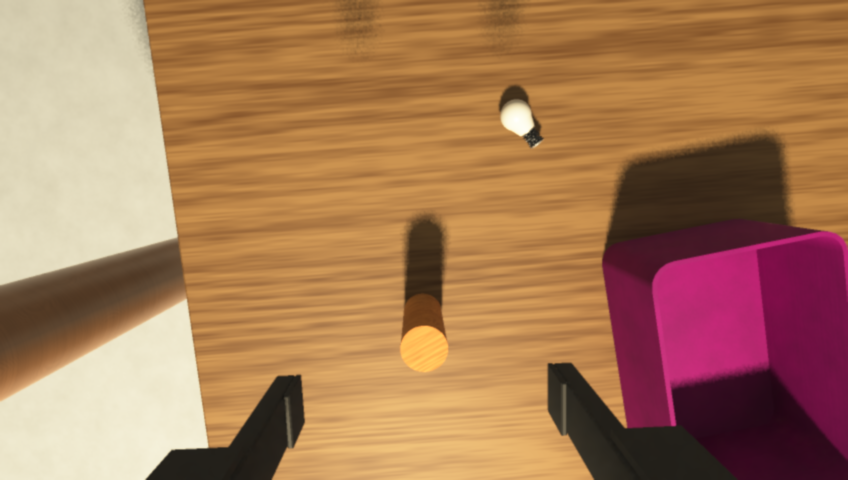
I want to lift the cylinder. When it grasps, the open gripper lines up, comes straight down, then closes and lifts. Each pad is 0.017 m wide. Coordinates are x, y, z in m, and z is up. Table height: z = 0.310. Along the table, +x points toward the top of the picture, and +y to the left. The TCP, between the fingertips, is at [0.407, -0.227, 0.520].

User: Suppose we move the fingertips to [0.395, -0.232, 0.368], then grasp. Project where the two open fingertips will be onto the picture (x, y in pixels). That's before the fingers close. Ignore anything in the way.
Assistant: [365, 307] and [490, 302]

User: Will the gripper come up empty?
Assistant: Yes.

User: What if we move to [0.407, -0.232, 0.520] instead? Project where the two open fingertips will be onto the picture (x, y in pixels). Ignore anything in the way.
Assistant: [317, 398] and [560, 387]

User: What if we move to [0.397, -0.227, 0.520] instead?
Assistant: [304, 426] and [546, 414]

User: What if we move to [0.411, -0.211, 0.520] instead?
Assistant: [254, 386] and [499, 375]

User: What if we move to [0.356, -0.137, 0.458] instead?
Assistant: [142, 440] and [315, 432]

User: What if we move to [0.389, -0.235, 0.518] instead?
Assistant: [331, 445] and [567, 433]

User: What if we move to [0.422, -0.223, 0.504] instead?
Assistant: [300, 337] and [524, 327]

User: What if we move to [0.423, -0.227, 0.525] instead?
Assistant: [298, 357] and [553, 345]

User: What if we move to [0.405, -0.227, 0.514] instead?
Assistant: [307, 395] and [542, 384]
